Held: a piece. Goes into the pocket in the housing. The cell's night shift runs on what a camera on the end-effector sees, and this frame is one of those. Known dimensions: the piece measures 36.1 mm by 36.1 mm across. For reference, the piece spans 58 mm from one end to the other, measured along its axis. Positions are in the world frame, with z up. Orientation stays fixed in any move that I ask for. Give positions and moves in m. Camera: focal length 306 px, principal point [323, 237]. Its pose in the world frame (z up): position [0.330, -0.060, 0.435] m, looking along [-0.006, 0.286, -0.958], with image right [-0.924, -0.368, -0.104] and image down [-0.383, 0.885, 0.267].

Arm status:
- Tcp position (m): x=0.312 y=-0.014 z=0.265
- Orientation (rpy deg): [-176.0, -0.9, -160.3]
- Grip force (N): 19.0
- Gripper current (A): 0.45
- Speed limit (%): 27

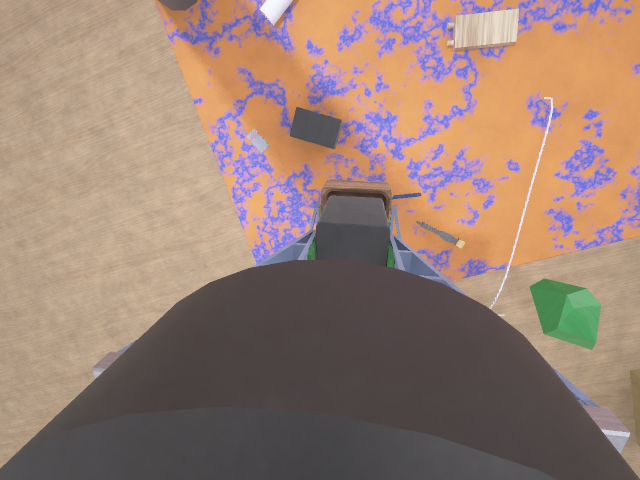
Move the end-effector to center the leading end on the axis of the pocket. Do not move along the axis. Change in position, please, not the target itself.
x=0.000 y=0.000 z=0.000
